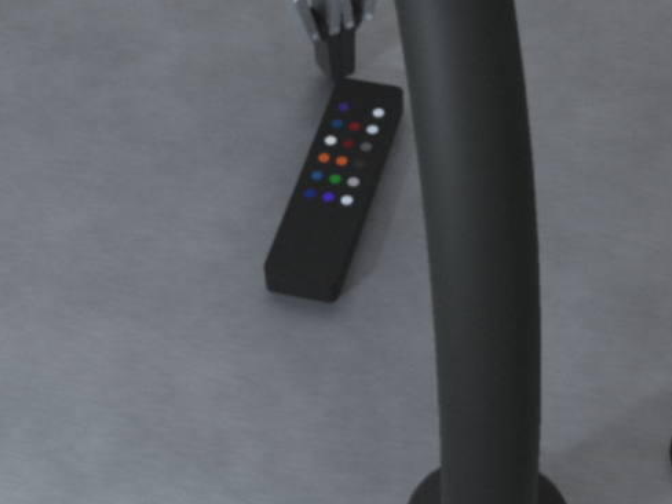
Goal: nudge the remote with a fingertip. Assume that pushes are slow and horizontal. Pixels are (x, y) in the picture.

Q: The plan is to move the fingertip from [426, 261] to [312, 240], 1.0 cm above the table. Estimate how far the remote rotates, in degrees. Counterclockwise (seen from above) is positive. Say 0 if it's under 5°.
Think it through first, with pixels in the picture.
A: In the picture, it goes mostly left.
The center of mass is at [337, 184].
The push's line passes below the center of mass.
Pushing left, below the center of mass, turns it clockwise.
Answer: -22
